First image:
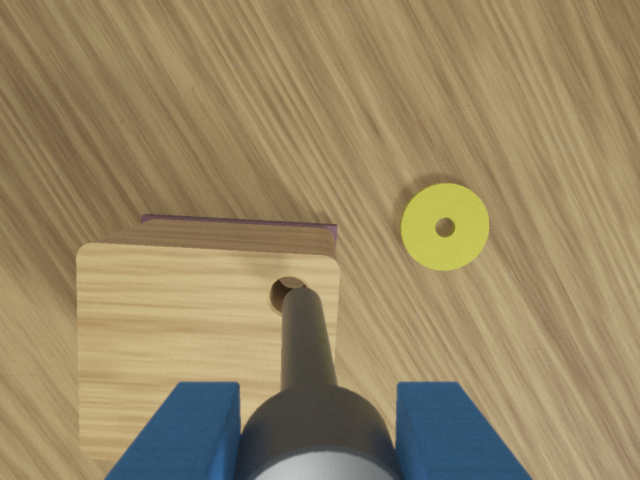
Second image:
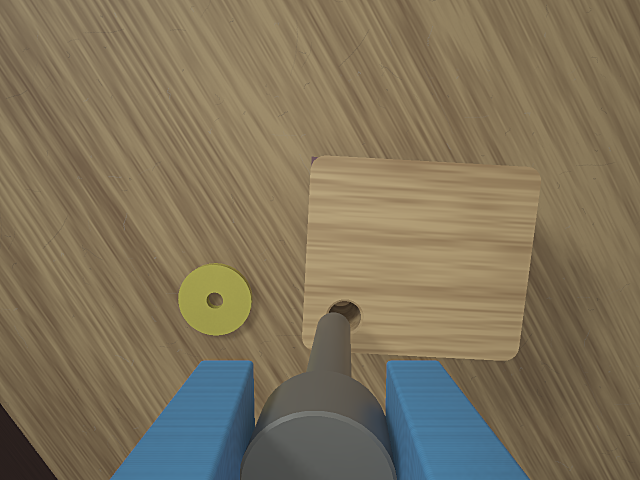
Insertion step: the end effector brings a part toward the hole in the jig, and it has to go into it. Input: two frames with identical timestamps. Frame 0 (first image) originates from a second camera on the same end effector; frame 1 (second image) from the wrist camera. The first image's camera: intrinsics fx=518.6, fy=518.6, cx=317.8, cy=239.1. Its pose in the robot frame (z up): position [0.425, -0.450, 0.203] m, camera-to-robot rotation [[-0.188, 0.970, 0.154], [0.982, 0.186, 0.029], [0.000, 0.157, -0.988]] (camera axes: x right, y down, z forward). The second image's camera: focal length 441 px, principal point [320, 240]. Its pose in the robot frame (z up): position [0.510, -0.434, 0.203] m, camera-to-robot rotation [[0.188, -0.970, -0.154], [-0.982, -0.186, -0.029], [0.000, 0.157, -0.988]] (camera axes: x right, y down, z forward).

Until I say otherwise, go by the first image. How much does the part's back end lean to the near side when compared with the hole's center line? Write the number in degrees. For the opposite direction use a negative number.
-3
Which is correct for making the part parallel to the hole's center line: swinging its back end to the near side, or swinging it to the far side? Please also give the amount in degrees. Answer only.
3° to the near side
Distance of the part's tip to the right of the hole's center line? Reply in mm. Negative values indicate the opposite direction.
3.9
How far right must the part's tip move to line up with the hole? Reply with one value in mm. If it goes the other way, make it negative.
-3.9
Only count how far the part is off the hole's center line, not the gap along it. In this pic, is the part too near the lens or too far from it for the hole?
Too near
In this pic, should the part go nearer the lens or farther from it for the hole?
Farther
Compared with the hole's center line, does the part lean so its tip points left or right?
Left
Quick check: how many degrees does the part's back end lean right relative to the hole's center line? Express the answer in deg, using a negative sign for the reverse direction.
4
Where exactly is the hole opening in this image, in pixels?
[288, 296]
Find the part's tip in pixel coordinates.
[302, 306]
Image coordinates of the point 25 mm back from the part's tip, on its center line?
[305, 346]
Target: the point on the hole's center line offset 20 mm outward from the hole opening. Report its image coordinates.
[284, 318]
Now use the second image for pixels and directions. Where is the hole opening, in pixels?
[344, 317]
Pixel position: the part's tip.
[333, 328]
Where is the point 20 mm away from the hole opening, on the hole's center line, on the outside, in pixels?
[348, 340]
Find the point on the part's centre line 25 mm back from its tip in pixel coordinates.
[330, 357]
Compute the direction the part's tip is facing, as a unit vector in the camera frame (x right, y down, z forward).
[0.06, -0.09, 0.99]
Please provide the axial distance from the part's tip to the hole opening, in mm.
10.1
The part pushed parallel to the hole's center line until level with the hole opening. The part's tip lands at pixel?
[332, 318]
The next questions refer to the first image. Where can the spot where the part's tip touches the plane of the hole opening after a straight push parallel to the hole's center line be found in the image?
[303, 295]
